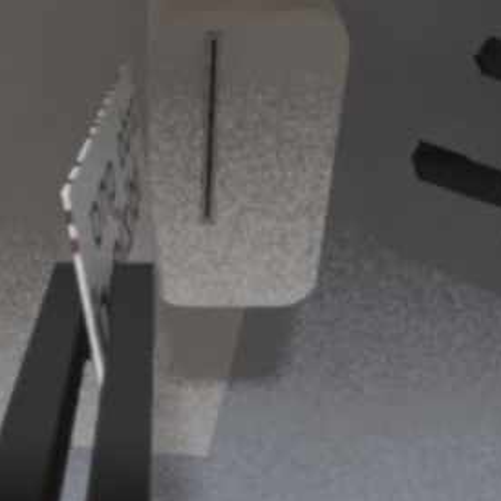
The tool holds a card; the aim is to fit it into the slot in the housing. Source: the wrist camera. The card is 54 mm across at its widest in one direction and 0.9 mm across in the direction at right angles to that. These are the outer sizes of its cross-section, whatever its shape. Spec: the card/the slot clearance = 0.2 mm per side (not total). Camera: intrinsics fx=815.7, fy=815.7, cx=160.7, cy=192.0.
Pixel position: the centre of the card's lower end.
(143,158)
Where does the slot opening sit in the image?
(210,135)
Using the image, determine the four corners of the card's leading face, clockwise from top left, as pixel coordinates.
(126,61), (130,61), (158,246), (155,246)
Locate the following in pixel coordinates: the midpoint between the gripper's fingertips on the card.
(106,288)
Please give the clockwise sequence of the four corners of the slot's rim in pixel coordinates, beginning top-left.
(211,43), (216,43), (209,215), (204,215)
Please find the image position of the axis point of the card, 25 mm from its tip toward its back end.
(133,196)
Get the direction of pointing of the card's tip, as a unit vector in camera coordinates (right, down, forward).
[0.07, -0.39, 0.92]
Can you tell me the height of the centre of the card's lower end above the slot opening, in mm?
5.8
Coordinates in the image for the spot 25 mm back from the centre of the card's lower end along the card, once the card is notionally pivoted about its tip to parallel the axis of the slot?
(141,215)
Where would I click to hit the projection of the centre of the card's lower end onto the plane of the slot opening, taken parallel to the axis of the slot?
(143,146)
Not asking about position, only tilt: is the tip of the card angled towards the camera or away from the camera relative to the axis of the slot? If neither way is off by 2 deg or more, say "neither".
Away
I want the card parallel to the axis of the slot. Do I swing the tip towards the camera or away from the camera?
Towards
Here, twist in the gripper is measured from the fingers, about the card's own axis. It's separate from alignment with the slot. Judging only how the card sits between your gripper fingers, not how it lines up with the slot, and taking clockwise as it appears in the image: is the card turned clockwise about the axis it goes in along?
No
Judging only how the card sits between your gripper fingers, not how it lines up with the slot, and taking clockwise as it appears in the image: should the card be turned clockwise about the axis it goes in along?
Yes
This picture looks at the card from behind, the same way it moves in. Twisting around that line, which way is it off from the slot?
Counterclockwise.
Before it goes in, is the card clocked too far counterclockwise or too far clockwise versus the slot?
counterclockwise
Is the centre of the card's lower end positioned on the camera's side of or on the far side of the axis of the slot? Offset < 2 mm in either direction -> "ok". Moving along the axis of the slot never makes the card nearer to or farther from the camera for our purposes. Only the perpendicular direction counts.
Far side
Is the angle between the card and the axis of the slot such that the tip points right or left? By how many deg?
4 deg right
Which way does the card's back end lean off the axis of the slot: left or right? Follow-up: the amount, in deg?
4 deg left
